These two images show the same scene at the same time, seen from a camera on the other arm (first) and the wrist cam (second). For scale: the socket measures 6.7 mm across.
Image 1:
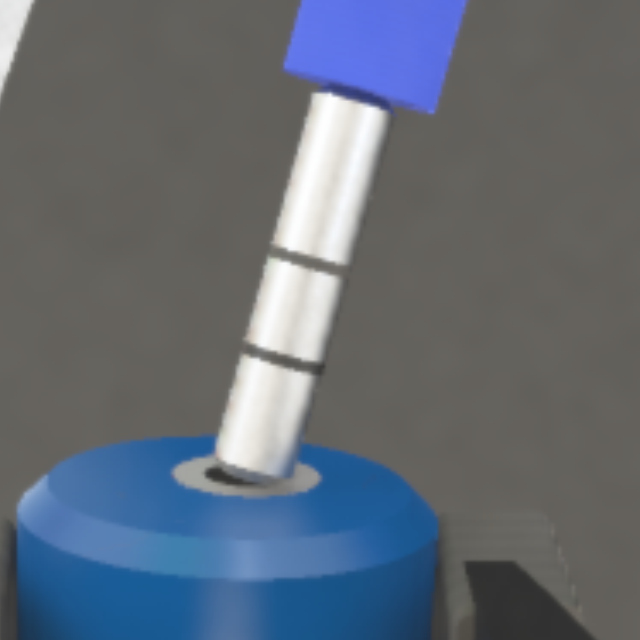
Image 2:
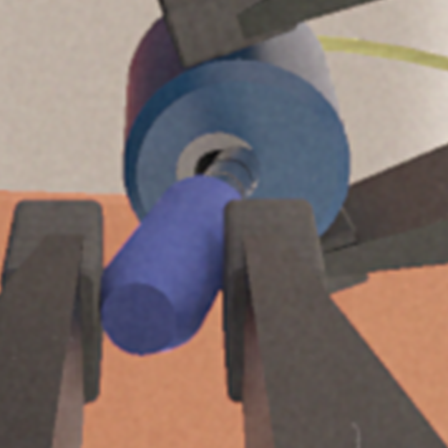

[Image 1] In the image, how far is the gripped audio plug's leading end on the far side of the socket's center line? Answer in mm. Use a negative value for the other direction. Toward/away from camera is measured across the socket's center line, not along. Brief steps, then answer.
Image 1: tip at (250, 477), socket at (246, 475)
Image 2: tip at (239, 166), socket at (217, 171)
Let g be the gap along the axis, d the offset away from image 1's camera, and s the offset to the right in image 1
s ≈ 0.3 mm
In image 1 it looks -0.1 mm out along the axis: 0.96 g + 0.28 d = -0.1
In image 2 it looks 3.0 mm across the axis (right is positive): -0.98 d - 0.19 s = 3.0
Solving: g = 0.8 mm, d = -3.1 mm
Final answer: -3.1
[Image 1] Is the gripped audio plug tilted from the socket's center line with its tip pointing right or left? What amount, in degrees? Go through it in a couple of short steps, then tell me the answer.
Tip at (250, 477)
30 mm back along its center line: (358, 91)
If it were straight, that would be at (265, 77)
The difference has a component of 94.7 px right
At about 13.6 px/mm, that's 94.7 / 13.6 = 7.0 mm
Its back end leans asin(7.0 / 30) = 13° that way, so its tip points left
Final answer: 13 deg left
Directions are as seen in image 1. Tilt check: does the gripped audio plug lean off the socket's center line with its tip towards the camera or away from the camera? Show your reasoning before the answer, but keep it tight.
If it were straight, the gripped audio plug would be seen about 74° from end-on
It's seen about 82° from end-on
Its back end leans 82 - 74 = 8° away from the camera, so its tip points towards the camera
Final answer: Towards
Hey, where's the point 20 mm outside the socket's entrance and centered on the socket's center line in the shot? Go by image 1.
(256, 219)
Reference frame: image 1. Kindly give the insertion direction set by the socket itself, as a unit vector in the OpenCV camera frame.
[-0.04, 0.95, 0.30]
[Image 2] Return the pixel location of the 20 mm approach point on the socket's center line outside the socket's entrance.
(222, 236)
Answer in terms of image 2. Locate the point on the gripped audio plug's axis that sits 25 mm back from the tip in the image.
(208, 212)
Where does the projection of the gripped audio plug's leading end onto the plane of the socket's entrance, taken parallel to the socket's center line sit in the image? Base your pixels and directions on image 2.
(238, 164)
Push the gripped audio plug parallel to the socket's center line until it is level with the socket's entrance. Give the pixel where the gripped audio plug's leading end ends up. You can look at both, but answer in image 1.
(249, 486)
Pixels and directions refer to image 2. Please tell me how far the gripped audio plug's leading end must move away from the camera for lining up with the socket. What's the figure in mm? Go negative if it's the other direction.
0.8
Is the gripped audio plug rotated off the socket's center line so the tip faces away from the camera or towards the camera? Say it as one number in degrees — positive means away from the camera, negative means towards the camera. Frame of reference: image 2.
12
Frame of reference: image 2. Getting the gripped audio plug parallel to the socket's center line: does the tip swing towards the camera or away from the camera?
Towards
